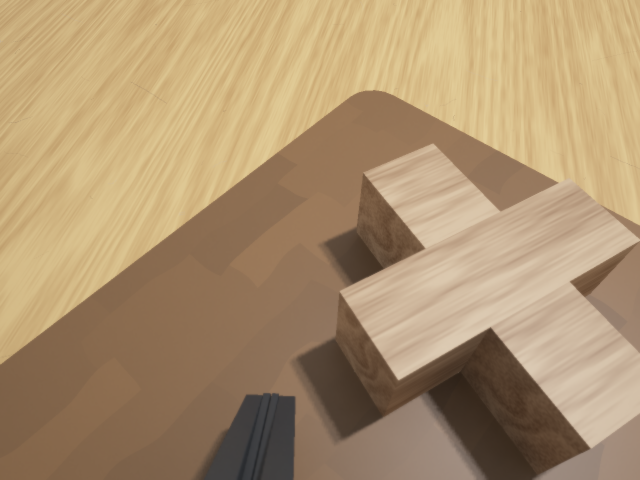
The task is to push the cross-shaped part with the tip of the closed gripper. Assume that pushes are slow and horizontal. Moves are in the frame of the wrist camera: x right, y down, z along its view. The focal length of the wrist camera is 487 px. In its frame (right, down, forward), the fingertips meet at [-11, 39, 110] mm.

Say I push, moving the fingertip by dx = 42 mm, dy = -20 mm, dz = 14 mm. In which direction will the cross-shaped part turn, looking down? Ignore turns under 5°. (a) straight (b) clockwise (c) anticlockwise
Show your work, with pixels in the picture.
The push goes from [271, 410] to [439, 313].
In the picture, it goes mostly right.
The center of mass is at [480, 292].
The push's line passes through the center of mass.
Pushing right, through the center of mass, slides it with almost no turn.
Answer: a

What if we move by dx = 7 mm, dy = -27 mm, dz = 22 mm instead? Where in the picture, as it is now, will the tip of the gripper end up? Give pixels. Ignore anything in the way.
[303, 282]
